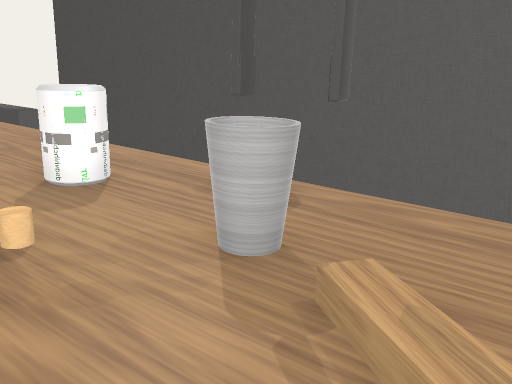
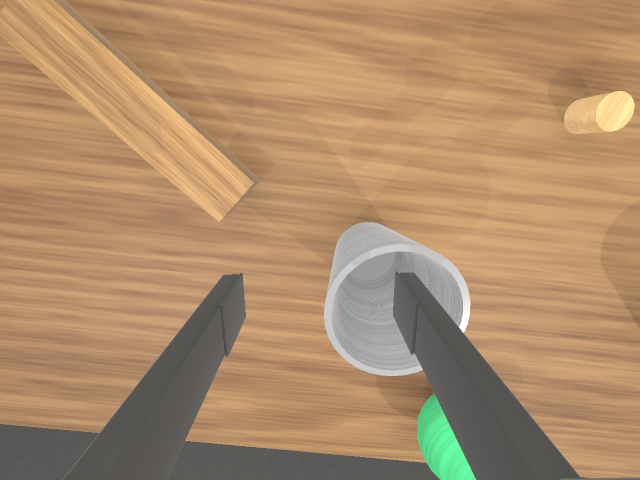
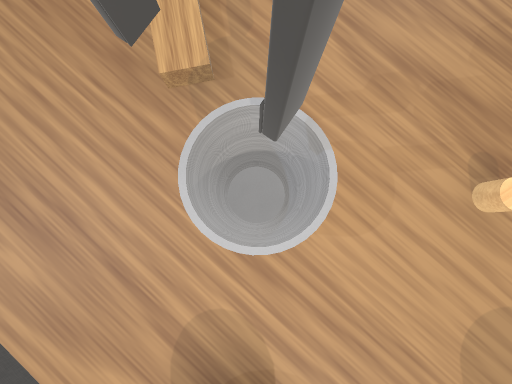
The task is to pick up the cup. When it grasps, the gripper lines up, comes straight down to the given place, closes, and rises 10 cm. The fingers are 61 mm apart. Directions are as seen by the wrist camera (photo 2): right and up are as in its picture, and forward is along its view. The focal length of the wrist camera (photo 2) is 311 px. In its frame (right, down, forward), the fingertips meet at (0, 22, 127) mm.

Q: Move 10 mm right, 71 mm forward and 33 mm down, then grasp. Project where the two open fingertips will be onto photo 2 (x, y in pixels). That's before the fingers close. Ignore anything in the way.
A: (287, 327) and (383, 326)

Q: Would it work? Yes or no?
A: No
